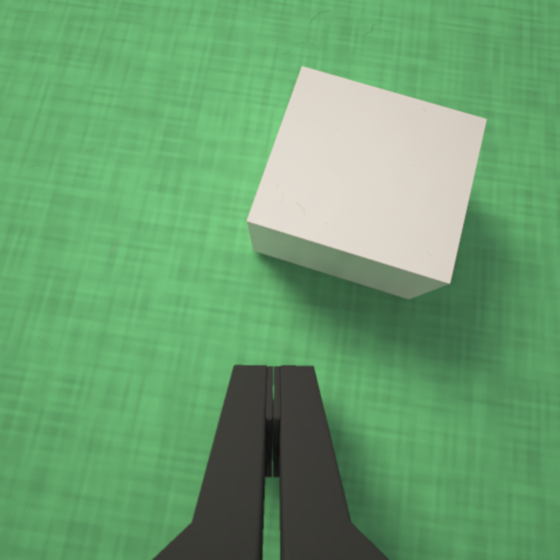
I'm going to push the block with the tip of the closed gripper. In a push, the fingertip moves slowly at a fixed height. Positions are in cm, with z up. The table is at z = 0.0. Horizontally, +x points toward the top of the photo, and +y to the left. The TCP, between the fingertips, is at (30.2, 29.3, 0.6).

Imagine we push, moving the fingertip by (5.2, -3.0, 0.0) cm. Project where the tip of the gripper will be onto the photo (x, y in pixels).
(366, 227)

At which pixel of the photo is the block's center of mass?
(359, 190)

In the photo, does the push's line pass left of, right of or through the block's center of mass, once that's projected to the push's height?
Right of it

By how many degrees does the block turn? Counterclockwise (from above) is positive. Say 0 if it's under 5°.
17

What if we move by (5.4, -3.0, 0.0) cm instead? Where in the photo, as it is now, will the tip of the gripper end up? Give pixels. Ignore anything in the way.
(366, 220)
